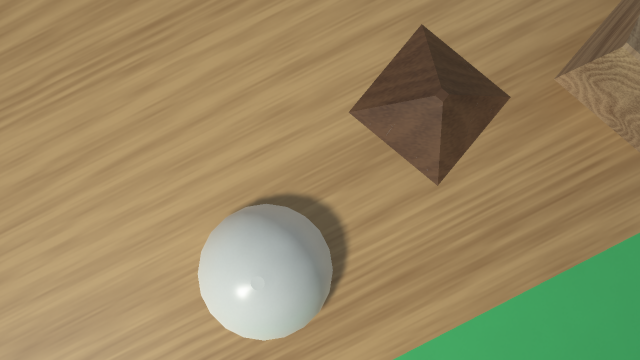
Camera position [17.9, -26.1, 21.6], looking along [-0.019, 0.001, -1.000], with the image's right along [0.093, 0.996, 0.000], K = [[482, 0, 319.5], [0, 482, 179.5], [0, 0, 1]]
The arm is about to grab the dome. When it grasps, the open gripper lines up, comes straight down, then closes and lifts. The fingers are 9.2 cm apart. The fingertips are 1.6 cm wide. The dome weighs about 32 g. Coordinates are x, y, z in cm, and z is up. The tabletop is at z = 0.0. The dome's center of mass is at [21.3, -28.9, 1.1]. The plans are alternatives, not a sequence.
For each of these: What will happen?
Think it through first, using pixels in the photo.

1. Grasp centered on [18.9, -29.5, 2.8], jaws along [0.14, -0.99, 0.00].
Open fingertips: [120, 249] and [350, 195]
Their height above the table: 2.8 cm
Way in: clear.
Between the pads: nothing. They close 0.4 cm short of it.
Answer: The fingers miss it, and close on air.

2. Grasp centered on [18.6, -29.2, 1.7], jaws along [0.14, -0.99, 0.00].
Open fingertips: [139, 238] and [356, 187]
Their height above the table: 1.7 cm
Way in: clear.
The fingers overlap it by 0.5 cm from their tips.
They meet a corner or a slope.
That's too steep for friction to hold.
Answer: It slips out as the fingers close.
